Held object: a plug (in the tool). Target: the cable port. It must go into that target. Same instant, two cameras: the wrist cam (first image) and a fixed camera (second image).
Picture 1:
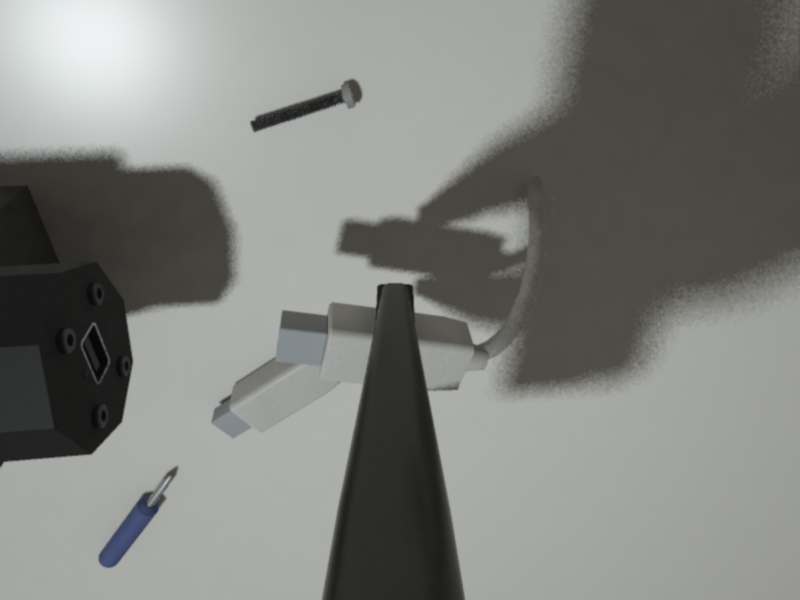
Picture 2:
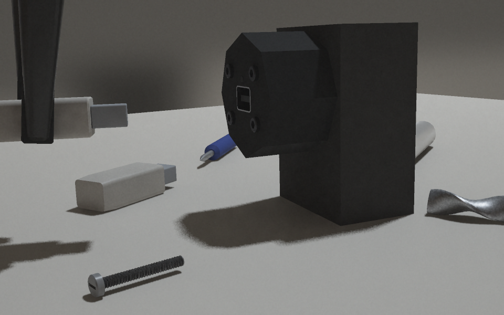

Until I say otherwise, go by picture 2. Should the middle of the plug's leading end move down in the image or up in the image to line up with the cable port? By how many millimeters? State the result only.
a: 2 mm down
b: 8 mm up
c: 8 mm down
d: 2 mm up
d
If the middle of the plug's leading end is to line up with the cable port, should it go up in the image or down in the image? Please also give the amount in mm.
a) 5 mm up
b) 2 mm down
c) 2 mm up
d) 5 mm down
c
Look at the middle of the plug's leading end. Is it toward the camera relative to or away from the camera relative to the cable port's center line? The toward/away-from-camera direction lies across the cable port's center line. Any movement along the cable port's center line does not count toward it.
Away
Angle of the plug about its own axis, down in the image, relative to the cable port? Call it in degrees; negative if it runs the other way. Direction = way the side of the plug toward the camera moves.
-3.7
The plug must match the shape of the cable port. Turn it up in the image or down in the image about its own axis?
Down
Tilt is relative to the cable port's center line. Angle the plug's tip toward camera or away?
away
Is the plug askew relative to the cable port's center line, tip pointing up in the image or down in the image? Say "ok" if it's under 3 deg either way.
ok
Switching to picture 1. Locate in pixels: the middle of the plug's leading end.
(278, 335)
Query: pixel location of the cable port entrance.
(95, 353)
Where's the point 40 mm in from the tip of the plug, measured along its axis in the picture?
(443, 354)
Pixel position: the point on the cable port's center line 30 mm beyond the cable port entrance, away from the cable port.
(235, 344)
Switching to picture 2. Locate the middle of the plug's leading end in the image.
(127, 114)
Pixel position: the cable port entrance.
(243, 98)
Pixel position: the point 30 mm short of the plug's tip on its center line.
(26, 119)
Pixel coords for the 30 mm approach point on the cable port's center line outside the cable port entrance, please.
(156, 104)
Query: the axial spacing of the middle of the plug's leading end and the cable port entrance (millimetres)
39 mm
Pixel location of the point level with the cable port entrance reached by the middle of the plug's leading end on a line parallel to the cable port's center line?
(243, 106)
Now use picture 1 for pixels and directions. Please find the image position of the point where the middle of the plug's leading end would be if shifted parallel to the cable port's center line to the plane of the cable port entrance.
(100, 347)
